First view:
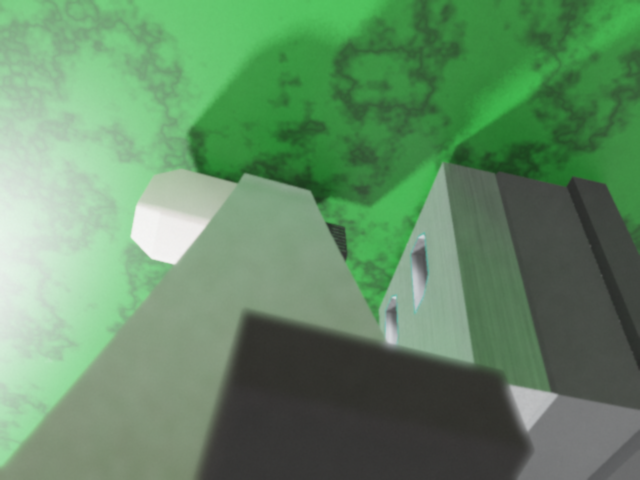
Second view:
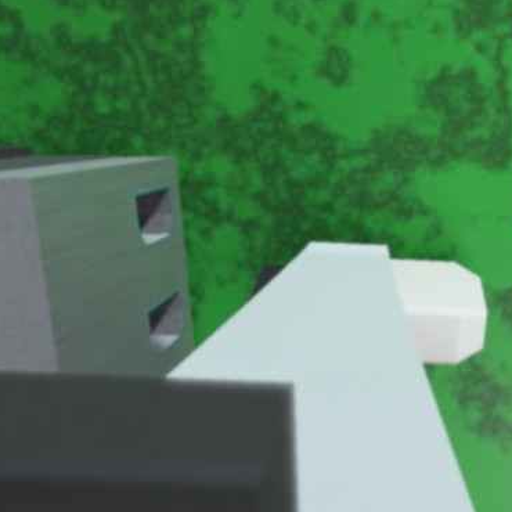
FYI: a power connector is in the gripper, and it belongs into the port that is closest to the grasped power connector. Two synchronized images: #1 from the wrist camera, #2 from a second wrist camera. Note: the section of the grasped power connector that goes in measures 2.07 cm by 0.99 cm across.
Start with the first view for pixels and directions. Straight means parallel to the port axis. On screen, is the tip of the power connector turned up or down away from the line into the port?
down
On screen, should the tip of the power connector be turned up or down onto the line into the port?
up
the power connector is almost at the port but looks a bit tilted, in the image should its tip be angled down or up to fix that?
its tip should be angled up.
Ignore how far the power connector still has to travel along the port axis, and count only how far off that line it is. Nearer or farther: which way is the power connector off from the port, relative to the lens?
Farther
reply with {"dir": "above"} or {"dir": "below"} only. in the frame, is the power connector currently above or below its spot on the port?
{"dir": "below"}
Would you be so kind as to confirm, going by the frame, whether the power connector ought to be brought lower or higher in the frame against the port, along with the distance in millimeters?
Higher, 1.1 mm
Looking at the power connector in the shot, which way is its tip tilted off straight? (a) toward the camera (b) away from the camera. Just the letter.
b
